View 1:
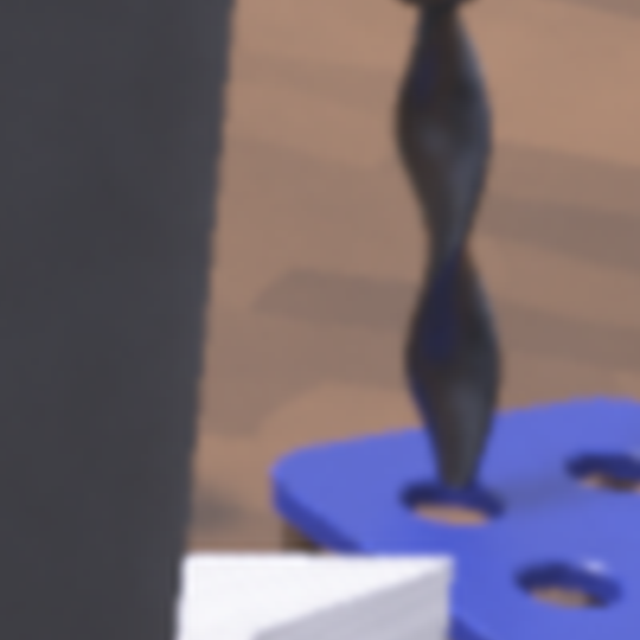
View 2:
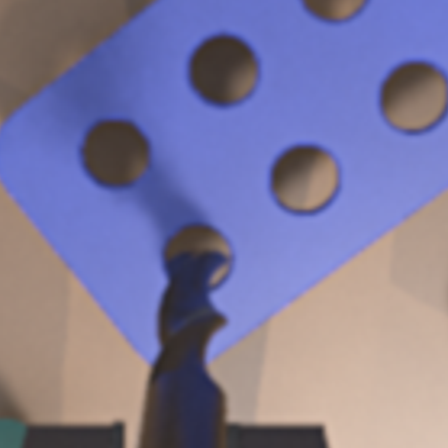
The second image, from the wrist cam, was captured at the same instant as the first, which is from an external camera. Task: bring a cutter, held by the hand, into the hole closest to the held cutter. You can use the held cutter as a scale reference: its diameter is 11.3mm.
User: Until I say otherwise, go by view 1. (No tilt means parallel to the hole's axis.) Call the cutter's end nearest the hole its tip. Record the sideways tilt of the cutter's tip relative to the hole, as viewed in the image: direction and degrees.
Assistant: Right, 7°
